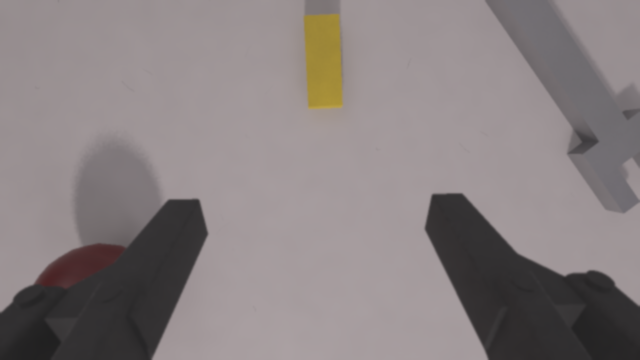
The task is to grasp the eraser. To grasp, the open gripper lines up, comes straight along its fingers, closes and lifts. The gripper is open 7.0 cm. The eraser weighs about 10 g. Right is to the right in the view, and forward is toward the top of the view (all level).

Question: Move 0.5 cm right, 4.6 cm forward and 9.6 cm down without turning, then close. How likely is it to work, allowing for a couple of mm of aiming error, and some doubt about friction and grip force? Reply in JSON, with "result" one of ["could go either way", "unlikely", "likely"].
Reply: {"result": "could go either way"}

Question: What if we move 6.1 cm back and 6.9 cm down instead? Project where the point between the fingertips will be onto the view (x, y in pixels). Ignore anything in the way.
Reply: [316, 296]

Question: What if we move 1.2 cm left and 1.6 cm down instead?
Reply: [283, 206]
